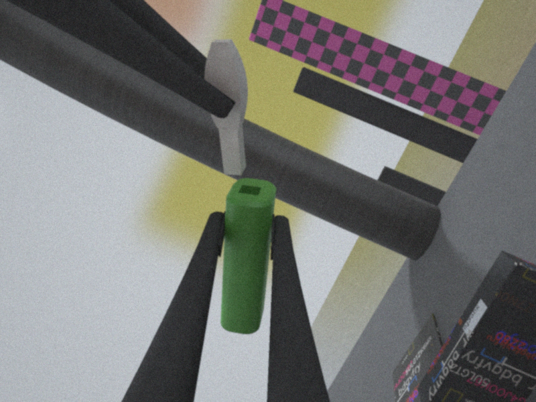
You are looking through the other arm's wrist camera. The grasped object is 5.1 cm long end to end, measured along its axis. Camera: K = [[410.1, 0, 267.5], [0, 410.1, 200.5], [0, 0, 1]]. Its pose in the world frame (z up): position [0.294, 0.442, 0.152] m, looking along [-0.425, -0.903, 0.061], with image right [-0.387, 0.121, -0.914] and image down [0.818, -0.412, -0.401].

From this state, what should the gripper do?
Swing the grasped object's tail end 8° to the right and 6° away from the viewer, pivoting on its tip. Roll it 3° anticlockwise, as seen from its tail end. Shift the grasped object 6 mm to the right and 11 mm toward the viewer. Then guide it straight in.
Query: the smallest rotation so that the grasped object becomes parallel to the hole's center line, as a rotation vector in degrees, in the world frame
[-4, -5, 8]
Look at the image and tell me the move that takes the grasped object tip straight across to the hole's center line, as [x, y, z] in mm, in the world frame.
[5.5, 7.1, -8.7]
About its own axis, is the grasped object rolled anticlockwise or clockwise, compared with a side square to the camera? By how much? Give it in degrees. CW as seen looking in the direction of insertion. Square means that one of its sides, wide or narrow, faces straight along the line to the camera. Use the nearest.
18° clockwise
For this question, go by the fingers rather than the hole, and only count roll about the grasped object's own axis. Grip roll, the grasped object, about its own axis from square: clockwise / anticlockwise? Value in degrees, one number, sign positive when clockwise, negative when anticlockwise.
0
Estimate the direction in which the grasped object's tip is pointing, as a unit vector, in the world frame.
[0.45, -0.82, -0.35]
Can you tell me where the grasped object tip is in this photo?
(235, 170)
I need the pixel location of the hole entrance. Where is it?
(250, 189)
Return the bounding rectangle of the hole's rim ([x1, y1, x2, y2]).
[238, 184, 261, 195]
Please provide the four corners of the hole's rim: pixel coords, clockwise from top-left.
(242, 184), (261, 187), (258, 195), (238, 192)
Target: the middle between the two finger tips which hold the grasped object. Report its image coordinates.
(235, 106)
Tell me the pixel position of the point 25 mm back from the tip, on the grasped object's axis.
(229, 112)
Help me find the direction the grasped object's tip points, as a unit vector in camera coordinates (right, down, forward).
[0.05, 0.85, 0.53]
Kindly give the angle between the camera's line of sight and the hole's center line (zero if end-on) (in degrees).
66
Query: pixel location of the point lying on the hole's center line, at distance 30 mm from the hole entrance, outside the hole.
(255, 114)
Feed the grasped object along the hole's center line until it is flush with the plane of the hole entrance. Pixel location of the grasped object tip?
(234, 178)
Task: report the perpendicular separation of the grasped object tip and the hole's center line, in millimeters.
13
